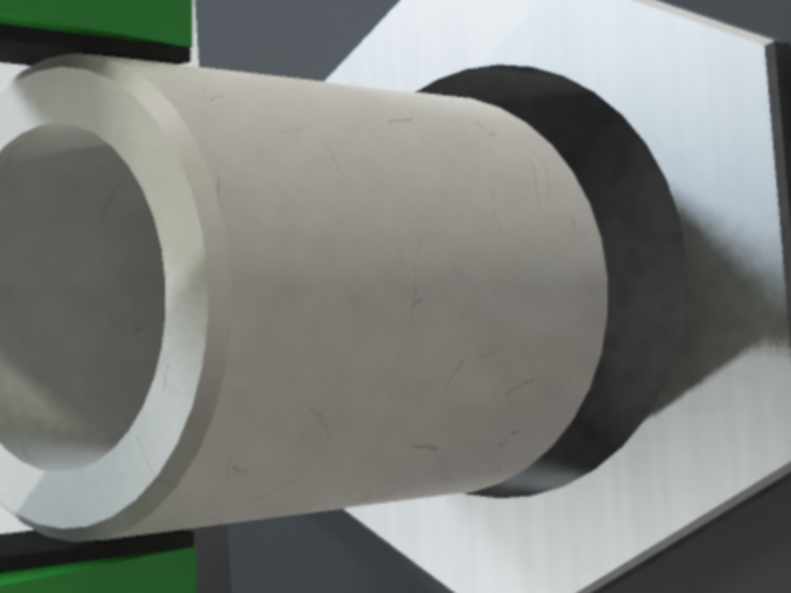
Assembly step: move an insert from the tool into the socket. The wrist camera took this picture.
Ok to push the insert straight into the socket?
Yes. It's lined up and straight, so guide it straight in.

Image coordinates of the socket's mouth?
(483, 281)

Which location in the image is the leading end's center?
(429, 295)

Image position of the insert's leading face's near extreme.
(607, 295)

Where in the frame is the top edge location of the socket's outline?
(482, 65)

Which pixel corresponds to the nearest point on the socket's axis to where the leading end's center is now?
(419, 281)
